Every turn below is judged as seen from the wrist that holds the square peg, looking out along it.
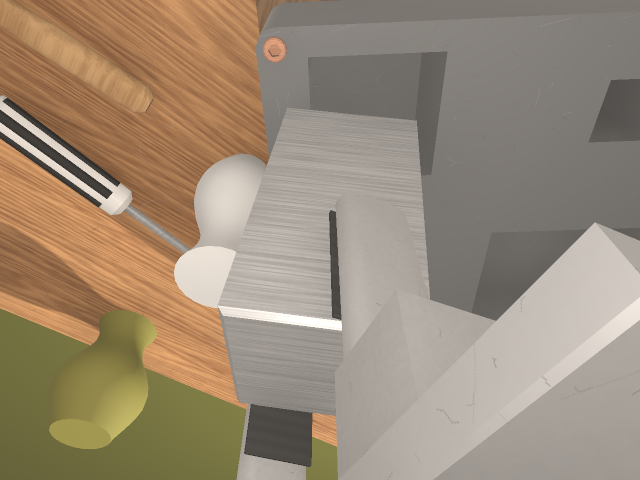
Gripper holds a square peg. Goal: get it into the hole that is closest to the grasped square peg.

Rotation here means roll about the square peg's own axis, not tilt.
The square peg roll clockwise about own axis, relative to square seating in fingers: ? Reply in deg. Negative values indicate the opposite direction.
-20
